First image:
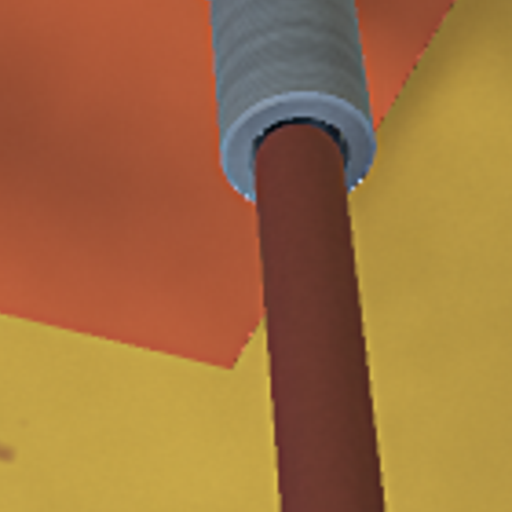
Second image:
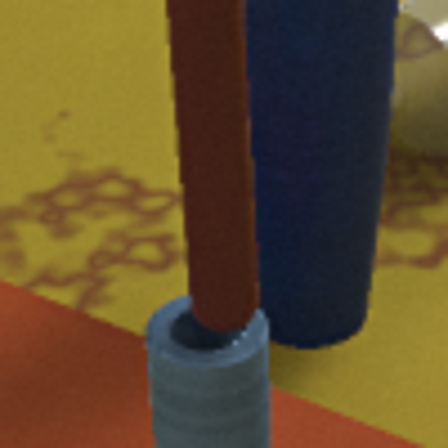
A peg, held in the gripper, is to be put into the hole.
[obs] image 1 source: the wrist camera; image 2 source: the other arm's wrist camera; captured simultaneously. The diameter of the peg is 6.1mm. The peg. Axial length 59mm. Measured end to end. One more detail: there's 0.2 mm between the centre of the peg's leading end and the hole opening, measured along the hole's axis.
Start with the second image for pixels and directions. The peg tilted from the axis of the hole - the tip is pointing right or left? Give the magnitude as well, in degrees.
1° right
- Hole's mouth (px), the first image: x=298, y=156
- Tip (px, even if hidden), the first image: x=295, y=139
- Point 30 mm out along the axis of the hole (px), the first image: x=336, y=495
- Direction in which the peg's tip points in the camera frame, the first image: [-0.03, -0.78, 0.62]
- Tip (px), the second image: x=226, y=325
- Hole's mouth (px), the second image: x=206, y=326
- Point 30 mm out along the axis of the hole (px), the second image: x=190, y=34
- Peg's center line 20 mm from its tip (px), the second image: x=213, y=136
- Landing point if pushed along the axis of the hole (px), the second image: x=226, y=326
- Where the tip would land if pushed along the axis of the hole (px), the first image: x=295, y=137
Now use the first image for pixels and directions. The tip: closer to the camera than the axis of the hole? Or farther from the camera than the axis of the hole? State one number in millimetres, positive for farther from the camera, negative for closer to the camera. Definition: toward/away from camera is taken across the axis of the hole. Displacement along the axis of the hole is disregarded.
-1.7
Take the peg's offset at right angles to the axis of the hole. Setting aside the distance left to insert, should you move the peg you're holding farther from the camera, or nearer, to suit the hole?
Farther
